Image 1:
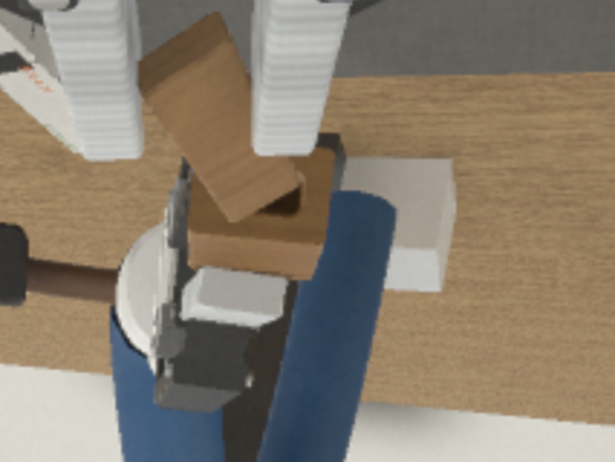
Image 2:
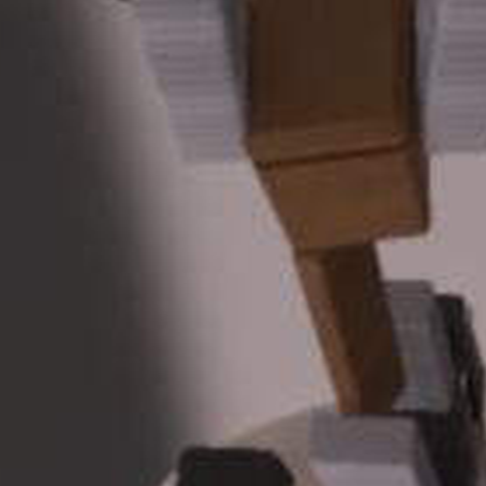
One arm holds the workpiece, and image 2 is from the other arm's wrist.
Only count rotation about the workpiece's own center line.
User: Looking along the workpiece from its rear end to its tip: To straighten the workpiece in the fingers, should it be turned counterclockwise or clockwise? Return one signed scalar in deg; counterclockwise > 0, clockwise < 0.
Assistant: -21
